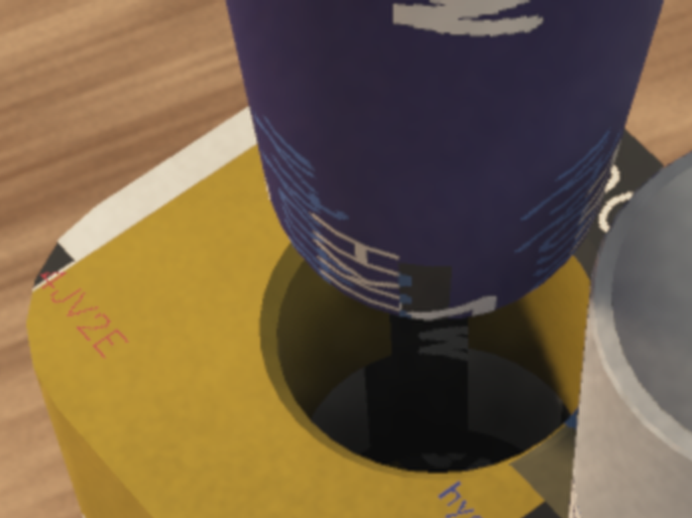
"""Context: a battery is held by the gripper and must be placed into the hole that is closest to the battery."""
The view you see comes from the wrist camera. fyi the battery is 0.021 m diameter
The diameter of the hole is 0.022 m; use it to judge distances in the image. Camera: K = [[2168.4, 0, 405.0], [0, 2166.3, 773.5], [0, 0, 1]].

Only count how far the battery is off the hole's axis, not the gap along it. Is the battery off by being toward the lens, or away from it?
Away from the lens, 1.3 mm.

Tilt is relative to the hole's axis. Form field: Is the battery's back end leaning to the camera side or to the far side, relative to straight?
The back end leans 21° to the camera side.

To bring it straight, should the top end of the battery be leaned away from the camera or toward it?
Lean it 21 degrees away from the camera.
